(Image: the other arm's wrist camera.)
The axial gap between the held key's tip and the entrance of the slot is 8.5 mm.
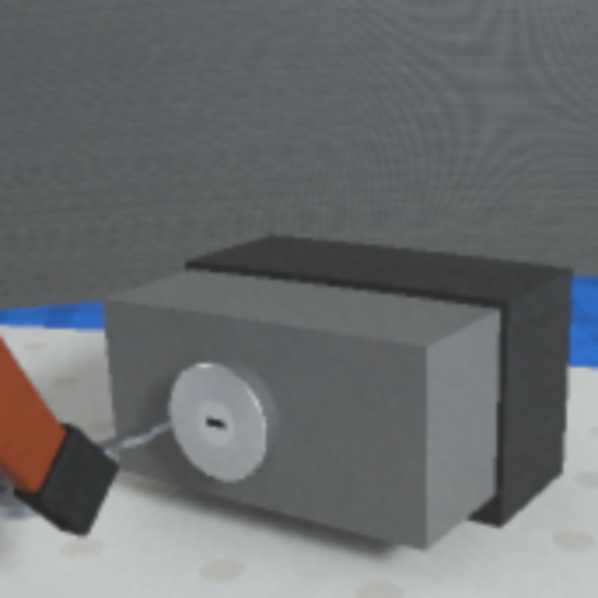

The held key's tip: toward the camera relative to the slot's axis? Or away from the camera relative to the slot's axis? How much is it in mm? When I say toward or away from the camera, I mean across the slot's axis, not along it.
Away, 6.2 mm
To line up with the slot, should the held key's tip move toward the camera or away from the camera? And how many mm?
Toward, 6.2 mm
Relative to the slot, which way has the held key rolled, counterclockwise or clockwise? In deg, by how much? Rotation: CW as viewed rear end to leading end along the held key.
Unclear from this view: probably between 27° clockwise and 21° counterclockwise. I'd look again from closer, or from another side.
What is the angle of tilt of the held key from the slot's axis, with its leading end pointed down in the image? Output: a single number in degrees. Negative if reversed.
2
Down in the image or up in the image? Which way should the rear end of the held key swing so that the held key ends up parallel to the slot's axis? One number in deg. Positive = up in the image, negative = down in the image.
-2
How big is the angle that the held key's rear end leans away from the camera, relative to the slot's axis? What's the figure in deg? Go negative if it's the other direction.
4
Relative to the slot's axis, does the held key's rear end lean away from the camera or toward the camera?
Away
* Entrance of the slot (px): [215, 423]
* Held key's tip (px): [169, 422]
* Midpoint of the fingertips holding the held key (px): [30, 483]
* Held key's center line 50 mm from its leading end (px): [14, 489]
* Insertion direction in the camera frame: [0.57, -0.35, 0.75]
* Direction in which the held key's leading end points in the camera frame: [0.62, -0.34, 0.71]
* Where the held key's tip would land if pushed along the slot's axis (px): [191, 412]
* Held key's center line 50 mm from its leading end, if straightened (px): [24, 492]
